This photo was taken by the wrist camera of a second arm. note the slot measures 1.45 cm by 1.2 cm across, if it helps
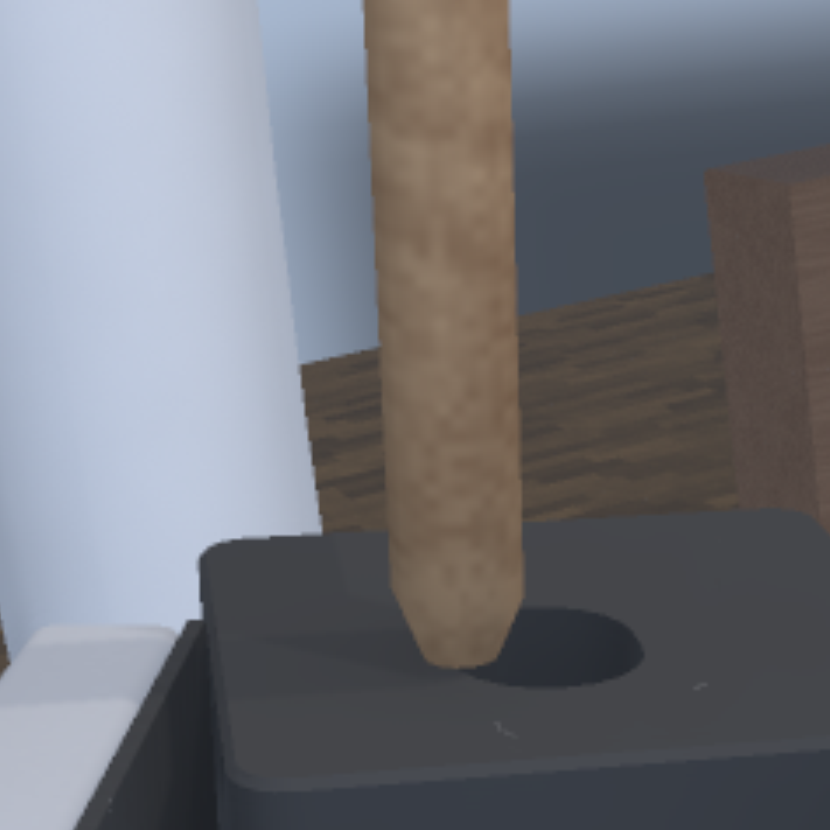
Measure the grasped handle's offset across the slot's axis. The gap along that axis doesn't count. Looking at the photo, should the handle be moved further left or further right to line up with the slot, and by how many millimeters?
Further right, 5.2 mm
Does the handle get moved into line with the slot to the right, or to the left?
right
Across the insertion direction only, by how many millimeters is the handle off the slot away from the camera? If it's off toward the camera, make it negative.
-1.1 mm
